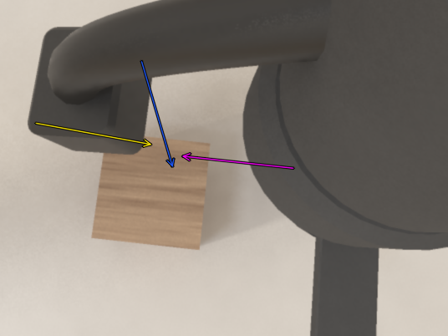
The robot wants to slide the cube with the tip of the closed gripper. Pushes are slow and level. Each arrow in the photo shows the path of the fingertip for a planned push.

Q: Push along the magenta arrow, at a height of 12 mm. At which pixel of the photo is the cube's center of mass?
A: (154, 194)

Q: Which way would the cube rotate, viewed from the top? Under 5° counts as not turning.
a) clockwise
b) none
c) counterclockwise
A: c
